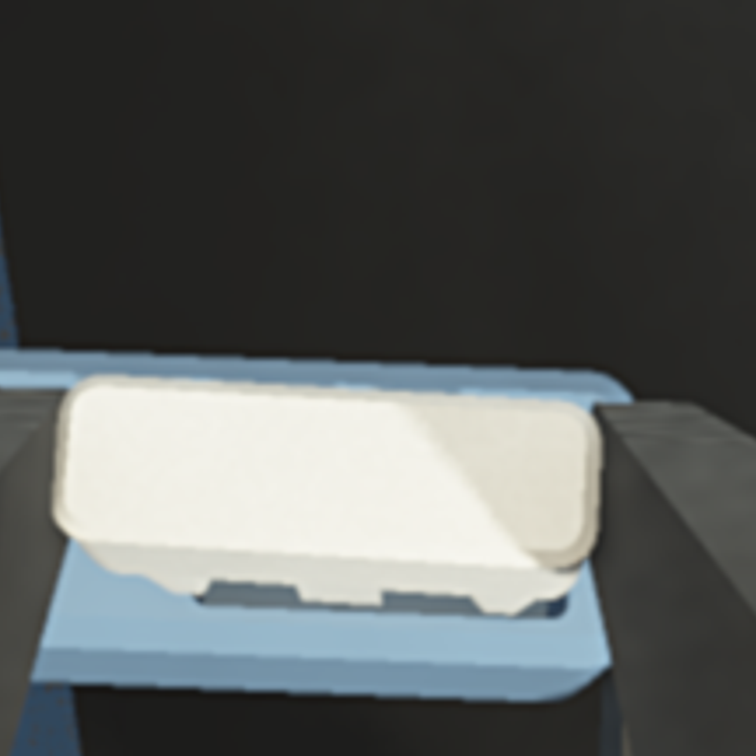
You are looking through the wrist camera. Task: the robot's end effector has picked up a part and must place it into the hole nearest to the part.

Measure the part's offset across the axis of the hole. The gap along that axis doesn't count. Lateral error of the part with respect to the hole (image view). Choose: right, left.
Left

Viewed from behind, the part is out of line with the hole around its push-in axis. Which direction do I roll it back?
Counterclockwise

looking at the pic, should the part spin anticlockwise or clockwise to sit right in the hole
anticlockwise

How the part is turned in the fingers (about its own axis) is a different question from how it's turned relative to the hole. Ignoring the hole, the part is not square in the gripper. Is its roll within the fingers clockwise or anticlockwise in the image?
Clockwise

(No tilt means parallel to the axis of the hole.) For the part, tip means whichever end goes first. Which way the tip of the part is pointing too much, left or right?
It points too much to the right.

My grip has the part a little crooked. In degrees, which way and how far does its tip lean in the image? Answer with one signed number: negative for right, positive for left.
-3°

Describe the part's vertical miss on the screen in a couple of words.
Too far down
